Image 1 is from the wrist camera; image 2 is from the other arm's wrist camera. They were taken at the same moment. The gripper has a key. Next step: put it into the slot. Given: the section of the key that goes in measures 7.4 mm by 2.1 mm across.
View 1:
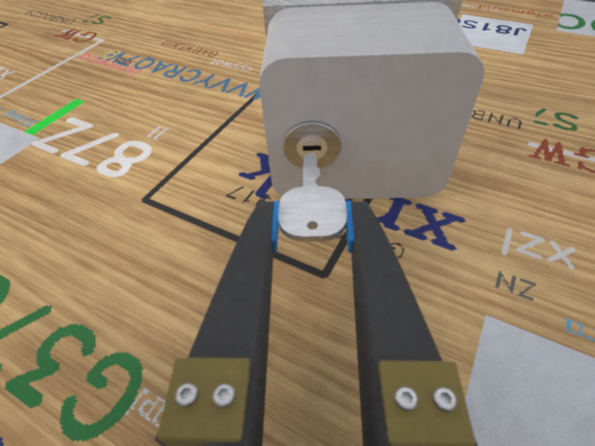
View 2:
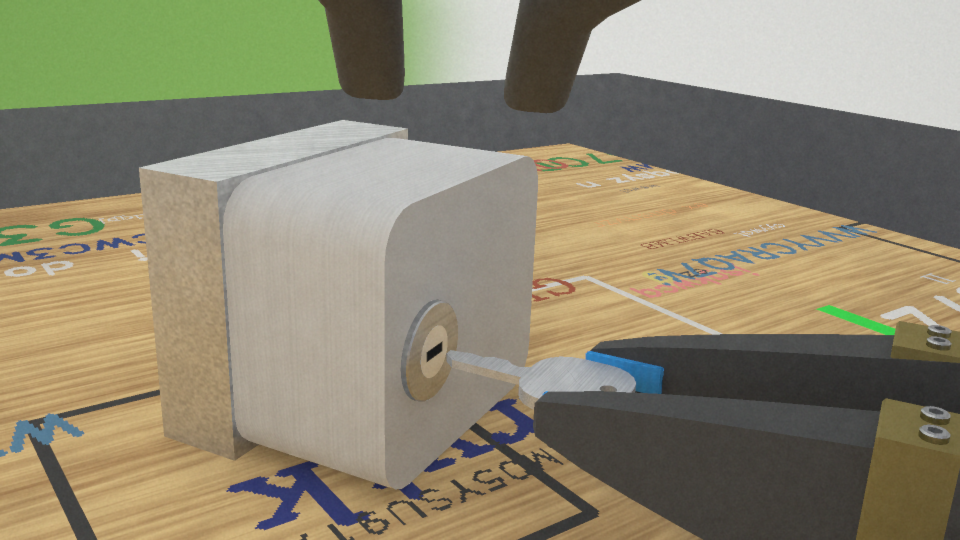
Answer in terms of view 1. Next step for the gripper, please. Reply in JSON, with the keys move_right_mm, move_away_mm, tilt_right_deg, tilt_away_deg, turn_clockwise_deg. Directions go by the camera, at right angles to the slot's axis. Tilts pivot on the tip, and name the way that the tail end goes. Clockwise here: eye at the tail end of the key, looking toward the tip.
{"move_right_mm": -0.1, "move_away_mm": -0.1, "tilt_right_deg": 0, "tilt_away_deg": 0, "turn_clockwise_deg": 0}
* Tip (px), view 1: (312, 154)
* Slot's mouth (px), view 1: (312, 148)
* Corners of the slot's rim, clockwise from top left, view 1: (302, 145), (321, 145), (321, 150), (302, 150)
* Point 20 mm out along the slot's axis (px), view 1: (312, 179)
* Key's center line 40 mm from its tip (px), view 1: (312, 224)
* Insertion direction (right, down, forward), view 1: [0.02, -0.76, 0.65]
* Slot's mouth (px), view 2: (434, 351)
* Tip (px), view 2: (448, 355)
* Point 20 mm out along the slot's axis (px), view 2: (506, 369)
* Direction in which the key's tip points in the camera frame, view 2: [-0.89, -0.18, 0.42]
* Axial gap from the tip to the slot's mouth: 4.0 mm
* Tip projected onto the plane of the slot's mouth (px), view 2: (434, 352)
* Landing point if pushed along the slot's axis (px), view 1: (312, 148)
